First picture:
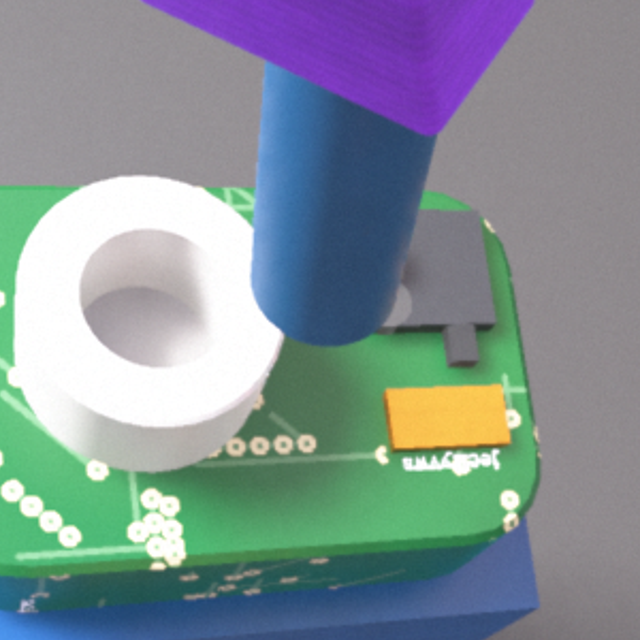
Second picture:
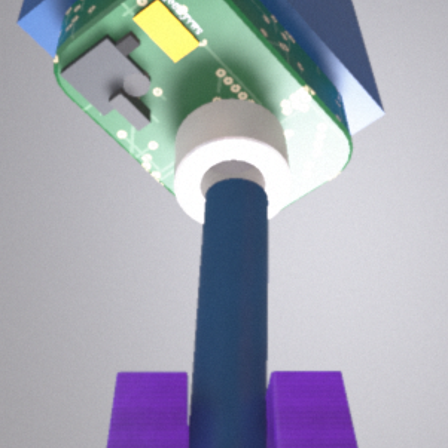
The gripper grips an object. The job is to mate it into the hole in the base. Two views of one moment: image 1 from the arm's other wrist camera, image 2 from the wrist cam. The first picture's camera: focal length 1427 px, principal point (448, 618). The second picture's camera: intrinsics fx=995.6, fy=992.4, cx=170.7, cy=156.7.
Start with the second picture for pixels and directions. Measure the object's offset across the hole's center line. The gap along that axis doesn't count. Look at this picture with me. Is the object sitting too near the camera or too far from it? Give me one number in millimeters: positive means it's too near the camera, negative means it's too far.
+10 mm
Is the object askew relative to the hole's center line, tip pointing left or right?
right
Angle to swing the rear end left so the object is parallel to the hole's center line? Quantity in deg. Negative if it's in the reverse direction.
-4.3
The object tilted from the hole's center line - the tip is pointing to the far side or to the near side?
near side
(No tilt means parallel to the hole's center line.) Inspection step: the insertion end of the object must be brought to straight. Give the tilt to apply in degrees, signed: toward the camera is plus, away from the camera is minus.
-10.1°
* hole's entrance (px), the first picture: (155, 297)
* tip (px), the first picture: (323, 281)
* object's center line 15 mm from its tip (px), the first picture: (350, 117)
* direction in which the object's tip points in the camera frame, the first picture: [-0.17, 0.34, 0.92]
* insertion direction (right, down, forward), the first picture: [-0.29, 0.20, 0.94]
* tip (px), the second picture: (236, 199)
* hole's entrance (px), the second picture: (232, 185)
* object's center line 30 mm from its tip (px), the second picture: (229, 386)
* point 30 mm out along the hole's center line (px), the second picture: (240, 320)
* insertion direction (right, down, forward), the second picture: [0.02, -0.58, 0.81]
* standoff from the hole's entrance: 16 mm
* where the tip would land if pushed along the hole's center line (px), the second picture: (232, 134)
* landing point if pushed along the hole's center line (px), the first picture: (275, 376)
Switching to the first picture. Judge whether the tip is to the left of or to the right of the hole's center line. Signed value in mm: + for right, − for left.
10
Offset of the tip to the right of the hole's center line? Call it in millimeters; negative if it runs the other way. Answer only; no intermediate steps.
10
